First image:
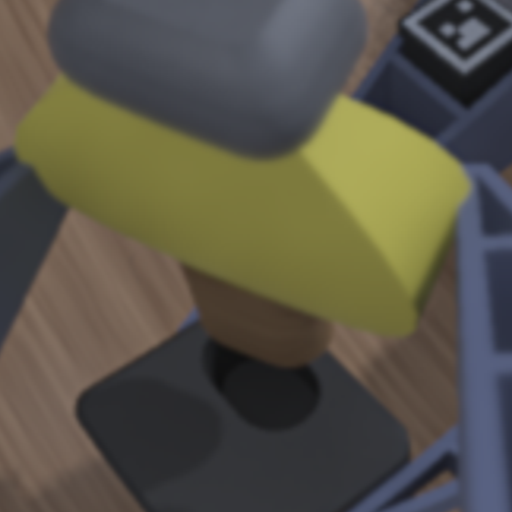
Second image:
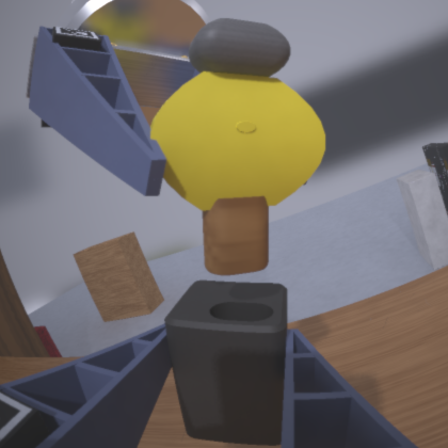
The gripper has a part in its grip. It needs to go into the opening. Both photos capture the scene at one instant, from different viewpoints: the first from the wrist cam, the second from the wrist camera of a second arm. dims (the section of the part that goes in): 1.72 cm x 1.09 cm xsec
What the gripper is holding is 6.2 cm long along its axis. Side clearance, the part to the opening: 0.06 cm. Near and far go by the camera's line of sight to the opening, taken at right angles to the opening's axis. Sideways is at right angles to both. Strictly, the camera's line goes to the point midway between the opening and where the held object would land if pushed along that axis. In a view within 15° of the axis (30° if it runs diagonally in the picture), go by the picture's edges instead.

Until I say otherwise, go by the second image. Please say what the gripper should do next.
Tilt the part's back end 4° away from the viewer, pivoting on its leading end. Twist it 27° clockwise, as seen from its back end. Move the part 0.6 mm to the right and 3.6 mm away from the viewer. Then guide it straight in.

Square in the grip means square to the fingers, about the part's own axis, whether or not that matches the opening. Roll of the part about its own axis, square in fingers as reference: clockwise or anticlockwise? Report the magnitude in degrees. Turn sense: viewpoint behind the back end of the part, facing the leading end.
Clockwise, 19°
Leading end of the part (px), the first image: (266, 320)
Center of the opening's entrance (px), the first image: (260, 374)
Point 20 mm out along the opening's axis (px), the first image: (236, 322)
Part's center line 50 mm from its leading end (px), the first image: (213, 76)
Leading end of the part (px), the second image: (236, 266)
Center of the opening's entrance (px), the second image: (241, 311)
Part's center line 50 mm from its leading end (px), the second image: (237, 73)
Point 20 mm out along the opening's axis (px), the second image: (238, 245)
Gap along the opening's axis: 15.2 mm
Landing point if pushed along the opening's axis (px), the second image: (239, 316)
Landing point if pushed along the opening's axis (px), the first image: (281, 360)
